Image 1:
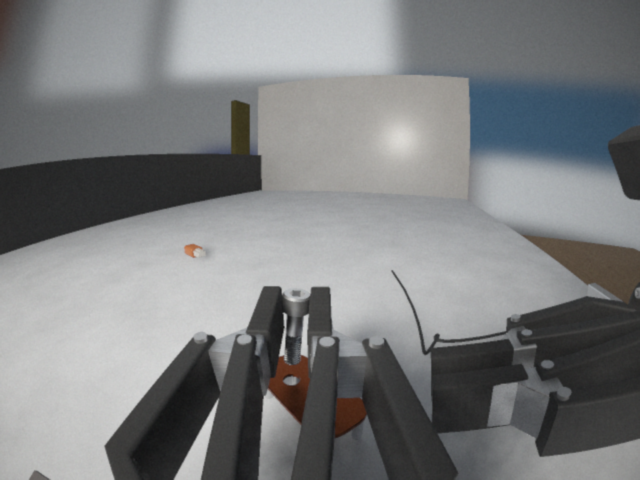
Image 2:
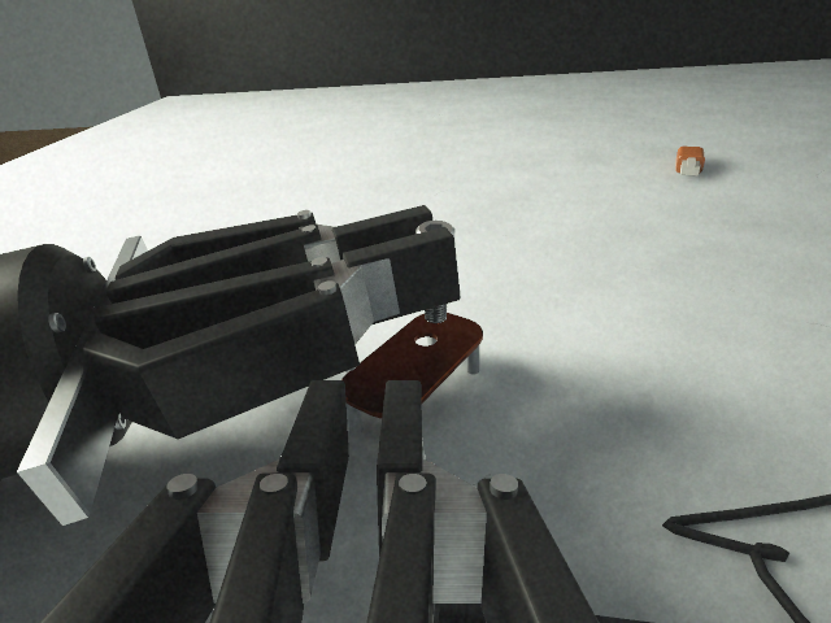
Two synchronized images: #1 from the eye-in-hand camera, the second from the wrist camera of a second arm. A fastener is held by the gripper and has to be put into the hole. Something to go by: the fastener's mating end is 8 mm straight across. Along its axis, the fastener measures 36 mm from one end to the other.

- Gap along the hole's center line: 9 mm
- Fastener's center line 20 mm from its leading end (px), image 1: (294, 325)
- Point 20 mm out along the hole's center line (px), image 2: (423, 291)
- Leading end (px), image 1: (292, 360)
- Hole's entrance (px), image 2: (426, 339)
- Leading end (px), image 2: (435, 317)

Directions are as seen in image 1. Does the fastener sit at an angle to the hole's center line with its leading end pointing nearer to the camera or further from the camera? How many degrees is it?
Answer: 1° further
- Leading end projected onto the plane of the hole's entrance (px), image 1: (293, 374)

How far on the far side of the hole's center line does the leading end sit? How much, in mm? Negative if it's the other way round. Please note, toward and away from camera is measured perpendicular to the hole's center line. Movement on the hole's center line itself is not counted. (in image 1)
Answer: 4
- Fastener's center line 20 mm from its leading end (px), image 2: (435, 270)
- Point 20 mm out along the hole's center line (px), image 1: (289, 346)

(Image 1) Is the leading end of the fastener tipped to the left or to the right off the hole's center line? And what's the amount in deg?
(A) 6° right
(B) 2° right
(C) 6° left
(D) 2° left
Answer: C

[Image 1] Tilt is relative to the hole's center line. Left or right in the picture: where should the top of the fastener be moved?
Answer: Left
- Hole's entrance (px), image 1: (291, 379)
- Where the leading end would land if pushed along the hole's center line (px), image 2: (436, 337)

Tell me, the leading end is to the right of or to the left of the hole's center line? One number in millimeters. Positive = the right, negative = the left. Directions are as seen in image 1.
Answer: 1

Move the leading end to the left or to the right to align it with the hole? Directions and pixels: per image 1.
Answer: Left

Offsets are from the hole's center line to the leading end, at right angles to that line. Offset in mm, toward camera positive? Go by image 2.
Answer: -1 mm

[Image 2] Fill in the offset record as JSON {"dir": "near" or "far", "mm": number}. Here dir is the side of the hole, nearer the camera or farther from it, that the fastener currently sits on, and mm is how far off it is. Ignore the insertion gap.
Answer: {"dir": "far", "mm": 1}
